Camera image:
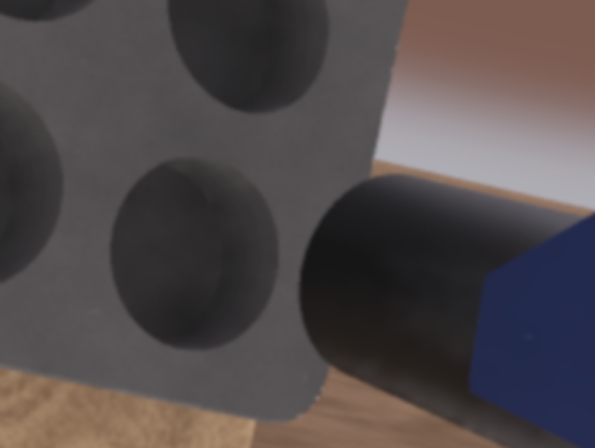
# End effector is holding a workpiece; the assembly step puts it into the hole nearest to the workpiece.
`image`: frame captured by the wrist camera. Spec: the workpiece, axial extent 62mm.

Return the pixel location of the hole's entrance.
(199, 254)
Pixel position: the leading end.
(376, 274)
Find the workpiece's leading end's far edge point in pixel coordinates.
(442, 277)
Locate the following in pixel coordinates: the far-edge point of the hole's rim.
(279, 257)
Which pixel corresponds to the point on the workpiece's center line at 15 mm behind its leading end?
(459, 303)
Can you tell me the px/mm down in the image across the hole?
8.0
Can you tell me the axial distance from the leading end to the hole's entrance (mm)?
25.0 mm
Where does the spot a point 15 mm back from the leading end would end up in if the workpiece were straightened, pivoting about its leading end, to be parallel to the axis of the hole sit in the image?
(465, 279)
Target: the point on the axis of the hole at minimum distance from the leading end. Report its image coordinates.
(317, 258)
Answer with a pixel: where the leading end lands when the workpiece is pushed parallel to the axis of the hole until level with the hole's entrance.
(255, 268)
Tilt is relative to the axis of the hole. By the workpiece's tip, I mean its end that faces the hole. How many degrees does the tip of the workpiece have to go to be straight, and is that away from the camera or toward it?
2°, toward the camera
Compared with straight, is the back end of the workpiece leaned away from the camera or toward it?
Toward the camera
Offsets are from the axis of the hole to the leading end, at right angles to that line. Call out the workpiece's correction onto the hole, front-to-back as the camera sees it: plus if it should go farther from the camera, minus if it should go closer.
-8.6 mm
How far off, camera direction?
8.6 mm too far from the camera.
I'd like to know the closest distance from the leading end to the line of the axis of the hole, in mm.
8.7 mm
